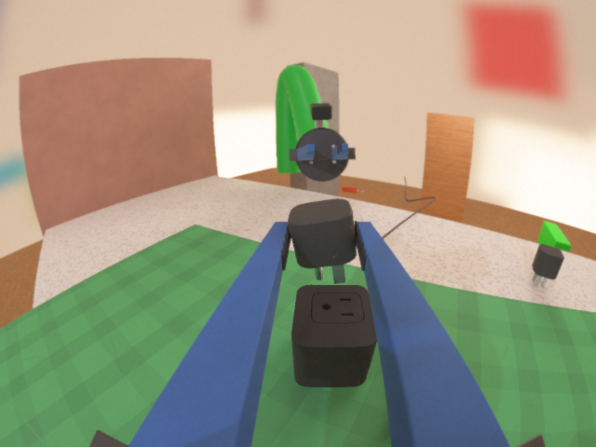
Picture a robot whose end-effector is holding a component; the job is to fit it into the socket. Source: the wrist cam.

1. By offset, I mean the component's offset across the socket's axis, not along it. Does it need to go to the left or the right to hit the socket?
right

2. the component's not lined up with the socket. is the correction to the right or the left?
to the right

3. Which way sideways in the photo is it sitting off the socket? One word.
left

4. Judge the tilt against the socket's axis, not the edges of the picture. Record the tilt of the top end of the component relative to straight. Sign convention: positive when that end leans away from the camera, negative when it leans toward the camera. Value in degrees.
-3.0°

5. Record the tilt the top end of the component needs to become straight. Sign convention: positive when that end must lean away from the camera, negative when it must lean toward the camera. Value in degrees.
3.0°

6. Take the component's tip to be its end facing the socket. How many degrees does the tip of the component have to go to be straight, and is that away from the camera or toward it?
3.0°, toward the camera

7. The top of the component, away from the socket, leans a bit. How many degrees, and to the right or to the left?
8.7° to the left

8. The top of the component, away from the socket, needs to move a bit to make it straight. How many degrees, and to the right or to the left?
8.7° to the right

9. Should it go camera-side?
Yes.

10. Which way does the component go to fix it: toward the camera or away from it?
Toward the camera, 10 mm.
